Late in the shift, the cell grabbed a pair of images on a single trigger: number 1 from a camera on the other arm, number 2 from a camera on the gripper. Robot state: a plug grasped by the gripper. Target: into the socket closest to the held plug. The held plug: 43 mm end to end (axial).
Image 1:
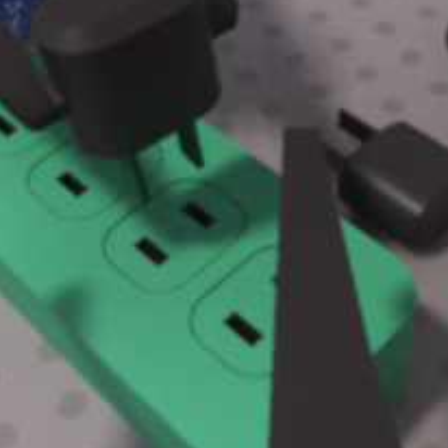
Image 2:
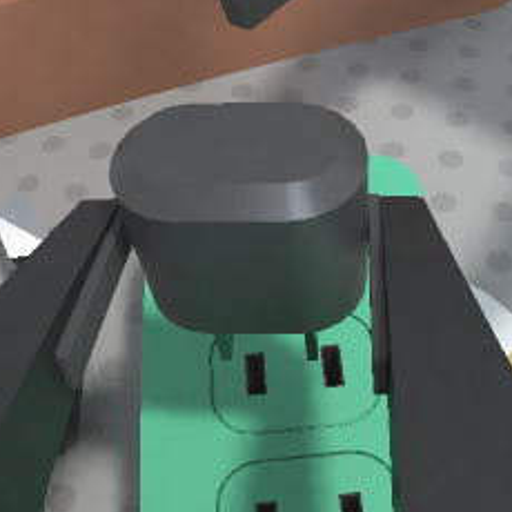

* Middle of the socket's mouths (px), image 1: x=175, y=232
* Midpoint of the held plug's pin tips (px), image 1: x=166, y=176
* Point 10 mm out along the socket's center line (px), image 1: x=167, y=201
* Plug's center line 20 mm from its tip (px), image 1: x=145, y=100
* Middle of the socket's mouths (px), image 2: x=293, y=369
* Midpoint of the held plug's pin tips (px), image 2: x=270, y=343
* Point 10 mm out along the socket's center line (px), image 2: x=288, y=337
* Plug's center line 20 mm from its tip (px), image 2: x=256, y=267
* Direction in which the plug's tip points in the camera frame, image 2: [0.00, 0.65, 0.76]
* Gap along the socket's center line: 13.2 mm
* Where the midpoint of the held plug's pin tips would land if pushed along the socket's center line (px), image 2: x=278, y=385
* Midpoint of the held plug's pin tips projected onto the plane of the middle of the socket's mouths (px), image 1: x=176, y=218

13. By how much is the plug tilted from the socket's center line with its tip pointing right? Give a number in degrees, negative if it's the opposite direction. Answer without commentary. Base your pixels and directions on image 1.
1

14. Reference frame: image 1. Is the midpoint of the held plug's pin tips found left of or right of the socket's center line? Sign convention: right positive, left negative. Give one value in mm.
1.0

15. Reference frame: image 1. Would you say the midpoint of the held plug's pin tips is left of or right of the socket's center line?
Right

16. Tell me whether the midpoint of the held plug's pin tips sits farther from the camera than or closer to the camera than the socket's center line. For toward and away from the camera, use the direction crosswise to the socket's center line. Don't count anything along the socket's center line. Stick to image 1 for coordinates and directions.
Farther

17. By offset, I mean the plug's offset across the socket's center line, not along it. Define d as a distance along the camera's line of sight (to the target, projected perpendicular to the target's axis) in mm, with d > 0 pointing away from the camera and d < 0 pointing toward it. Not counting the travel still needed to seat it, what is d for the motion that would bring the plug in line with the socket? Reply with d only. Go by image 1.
-3.7

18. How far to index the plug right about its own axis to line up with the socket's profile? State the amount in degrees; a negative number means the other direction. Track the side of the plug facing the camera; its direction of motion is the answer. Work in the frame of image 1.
7

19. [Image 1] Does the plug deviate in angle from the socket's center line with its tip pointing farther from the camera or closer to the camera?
Closer

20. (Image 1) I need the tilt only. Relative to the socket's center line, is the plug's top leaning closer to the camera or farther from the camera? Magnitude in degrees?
2° farther
